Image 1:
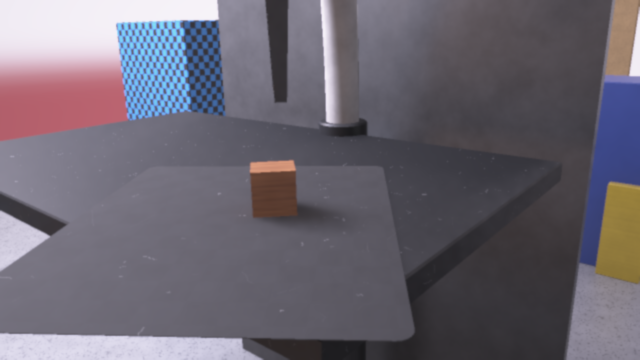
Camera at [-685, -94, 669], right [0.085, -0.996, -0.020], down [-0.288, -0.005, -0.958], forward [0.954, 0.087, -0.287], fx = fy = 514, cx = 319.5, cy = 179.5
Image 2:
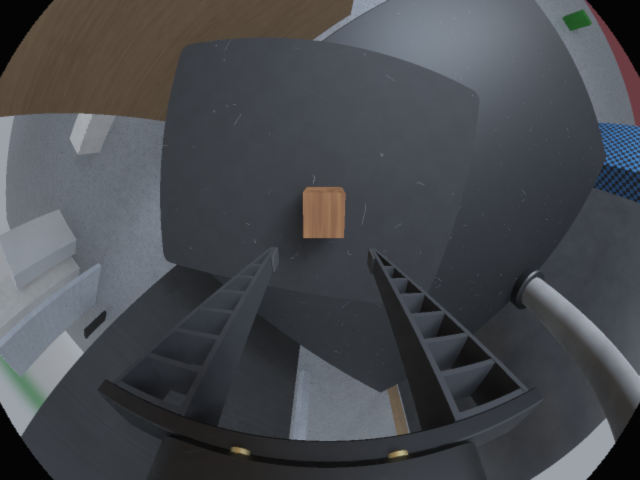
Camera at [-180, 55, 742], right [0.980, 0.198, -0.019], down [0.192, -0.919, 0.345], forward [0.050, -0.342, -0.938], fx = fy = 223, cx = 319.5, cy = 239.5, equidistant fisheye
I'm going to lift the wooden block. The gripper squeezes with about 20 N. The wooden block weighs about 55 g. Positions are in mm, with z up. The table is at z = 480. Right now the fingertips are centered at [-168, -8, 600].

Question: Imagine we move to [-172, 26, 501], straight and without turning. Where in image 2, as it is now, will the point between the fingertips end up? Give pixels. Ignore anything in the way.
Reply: [326, 188]

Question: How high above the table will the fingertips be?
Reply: 21 mm

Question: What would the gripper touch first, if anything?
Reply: Nothing

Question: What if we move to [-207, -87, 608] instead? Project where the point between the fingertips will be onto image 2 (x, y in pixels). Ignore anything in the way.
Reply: [258, 333]

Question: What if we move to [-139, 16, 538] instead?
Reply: [358, 210]

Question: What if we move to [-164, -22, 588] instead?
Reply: [324, 266]

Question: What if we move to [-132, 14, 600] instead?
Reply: [380, 236]

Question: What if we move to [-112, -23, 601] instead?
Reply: [390, 286]

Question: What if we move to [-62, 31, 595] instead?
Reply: [462, 231]

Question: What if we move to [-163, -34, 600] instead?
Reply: [322, 287]

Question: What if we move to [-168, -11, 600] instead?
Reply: [322, 259]
